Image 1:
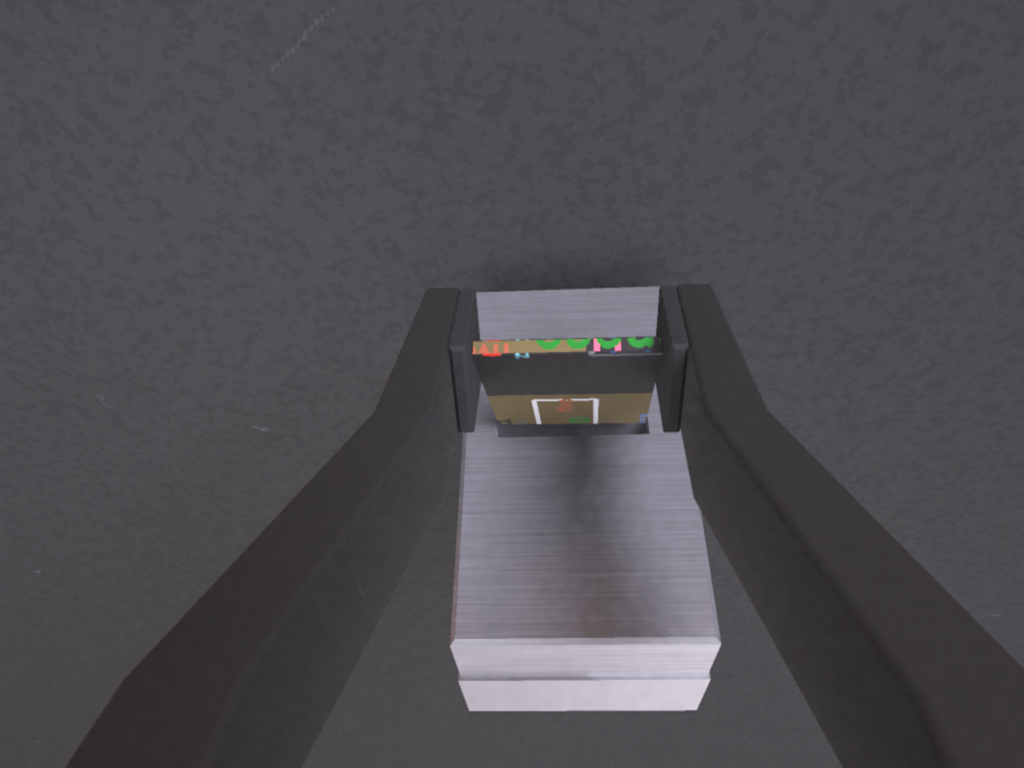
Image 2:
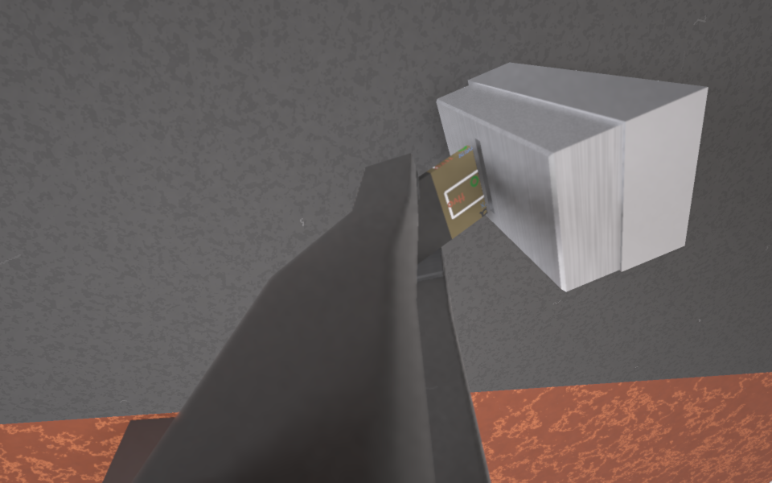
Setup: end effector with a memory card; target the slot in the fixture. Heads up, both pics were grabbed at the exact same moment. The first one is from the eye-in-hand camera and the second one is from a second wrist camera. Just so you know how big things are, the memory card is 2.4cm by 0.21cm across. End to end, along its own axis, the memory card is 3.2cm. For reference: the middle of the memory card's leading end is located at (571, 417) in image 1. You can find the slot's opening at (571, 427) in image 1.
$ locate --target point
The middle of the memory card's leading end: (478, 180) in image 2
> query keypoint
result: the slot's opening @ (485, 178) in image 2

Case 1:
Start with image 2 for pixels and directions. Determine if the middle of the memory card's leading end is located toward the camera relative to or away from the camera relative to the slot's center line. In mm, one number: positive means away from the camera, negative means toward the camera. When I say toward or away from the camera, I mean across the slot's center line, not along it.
0
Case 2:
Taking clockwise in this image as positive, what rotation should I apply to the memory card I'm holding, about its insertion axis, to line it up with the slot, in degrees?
-1.5°
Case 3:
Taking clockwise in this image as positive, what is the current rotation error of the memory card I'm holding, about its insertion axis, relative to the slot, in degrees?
+1.5°
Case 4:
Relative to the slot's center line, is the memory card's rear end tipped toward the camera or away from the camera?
Toward
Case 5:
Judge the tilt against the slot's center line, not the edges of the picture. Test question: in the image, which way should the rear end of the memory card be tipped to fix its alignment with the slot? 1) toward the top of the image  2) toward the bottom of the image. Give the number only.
1
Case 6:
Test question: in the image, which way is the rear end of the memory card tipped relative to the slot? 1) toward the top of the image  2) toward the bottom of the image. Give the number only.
2
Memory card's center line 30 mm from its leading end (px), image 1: (566, 351)
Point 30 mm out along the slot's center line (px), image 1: (571, 301)
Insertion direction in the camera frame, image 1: [0.06, 0.61, 0.79]
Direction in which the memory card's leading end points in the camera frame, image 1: [0.09, 0.33, 0.94]
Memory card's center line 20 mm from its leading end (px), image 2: (428, 215)
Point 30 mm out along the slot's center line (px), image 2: (395, 216)
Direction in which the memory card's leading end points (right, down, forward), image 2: [0.80, -0.55, 0.24]
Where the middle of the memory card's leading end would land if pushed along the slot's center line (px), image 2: (484, 177)
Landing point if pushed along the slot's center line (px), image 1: (571, 425)
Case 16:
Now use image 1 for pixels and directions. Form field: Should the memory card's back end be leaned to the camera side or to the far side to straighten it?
The back end should be leaned 18.8° to the far side.
